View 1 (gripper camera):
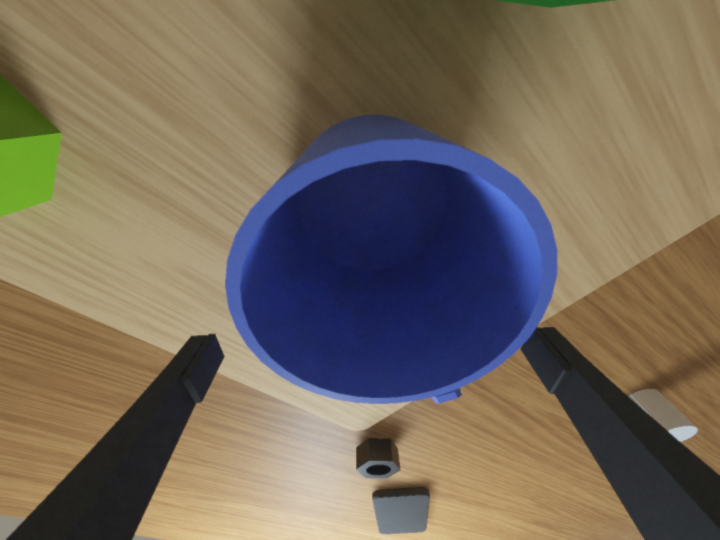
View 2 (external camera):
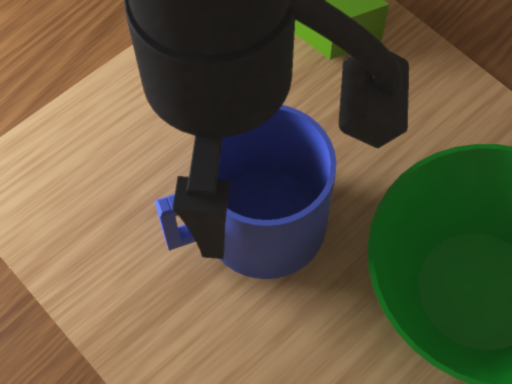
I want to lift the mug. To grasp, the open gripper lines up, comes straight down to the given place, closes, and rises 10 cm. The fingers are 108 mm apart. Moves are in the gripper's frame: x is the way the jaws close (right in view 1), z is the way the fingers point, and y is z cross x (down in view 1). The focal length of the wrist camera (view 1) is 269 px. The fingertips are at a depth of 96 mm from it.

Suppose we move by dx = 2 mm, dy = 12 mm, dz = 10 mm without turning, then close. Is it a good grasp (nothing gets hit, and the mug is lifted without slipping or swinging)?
Yes.

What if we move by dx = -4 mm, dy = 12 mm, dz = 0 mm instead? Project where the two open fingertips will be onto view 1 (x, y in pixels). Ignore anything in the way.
[219, 365] and [503, 359]

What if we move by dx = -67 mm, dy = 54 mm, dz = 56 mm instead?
[176, 337] and [346, 333]

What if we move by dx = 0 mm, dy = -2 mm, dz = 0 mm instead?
[218, 340] and [527, 333]

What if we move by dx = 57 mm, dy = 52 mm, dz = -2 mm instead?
[377, 424] and [613, 418]
